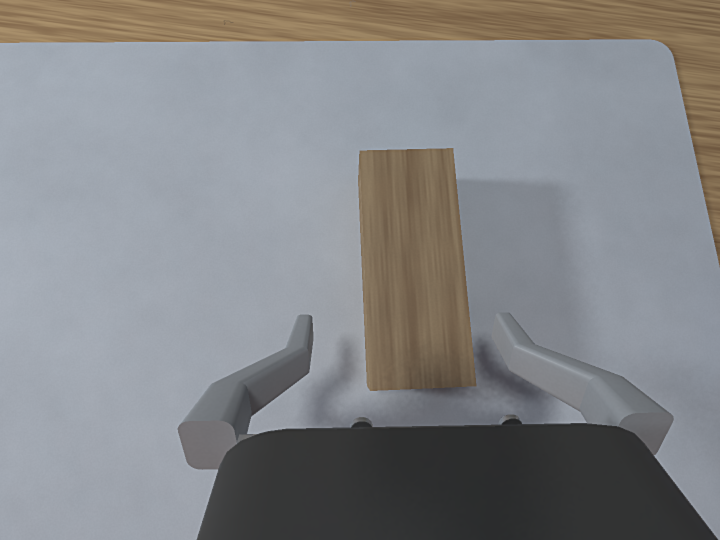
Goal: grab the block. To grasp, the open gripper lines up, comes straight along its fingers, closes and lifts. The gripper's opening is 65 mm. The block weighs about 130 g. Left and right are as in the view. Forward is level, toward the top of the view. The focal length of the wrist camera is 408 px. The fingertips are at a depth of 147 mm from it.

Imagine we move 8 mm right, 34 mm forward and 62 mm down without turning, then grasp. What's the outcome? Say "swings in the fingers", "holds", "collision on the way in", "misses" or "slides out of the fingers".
holds

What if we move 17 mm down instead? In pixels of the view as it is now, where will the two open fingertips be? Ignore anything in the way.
(316, 331) and (479, 329)

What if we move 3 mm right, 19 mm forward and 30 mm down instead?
(327, 290) and (474, 289)
